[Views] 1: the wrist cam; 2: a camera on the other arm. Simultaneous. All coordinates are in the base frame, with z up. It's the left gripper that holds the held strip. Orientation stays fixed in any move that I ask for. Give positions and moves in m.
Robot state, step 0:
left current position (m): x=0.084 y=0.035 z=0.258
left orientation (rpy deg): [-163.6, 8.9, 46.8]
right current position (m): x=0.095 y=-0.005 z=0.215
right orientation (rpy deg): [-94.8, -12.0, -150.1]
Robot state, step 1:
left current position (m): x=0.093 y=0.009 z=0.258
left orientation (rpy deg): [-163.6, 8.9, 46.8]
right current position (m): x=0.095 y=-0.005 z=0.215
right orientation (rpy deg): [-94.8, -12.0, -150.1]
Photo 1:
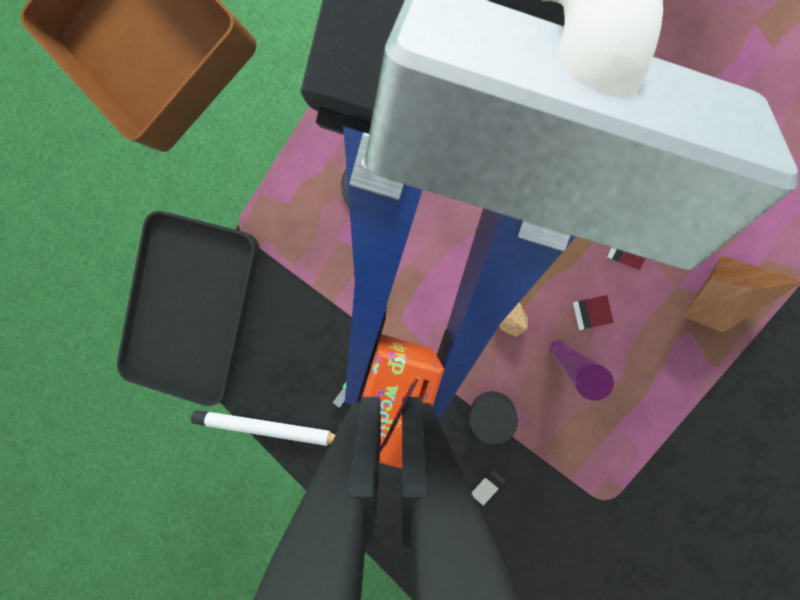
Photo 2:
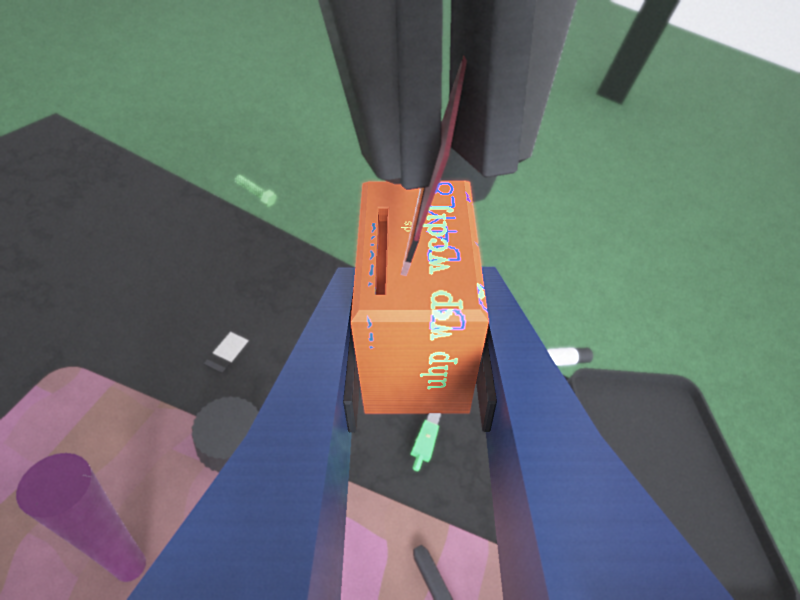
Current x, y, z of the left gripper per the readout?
x=0.093 y=0.009 z=0.258
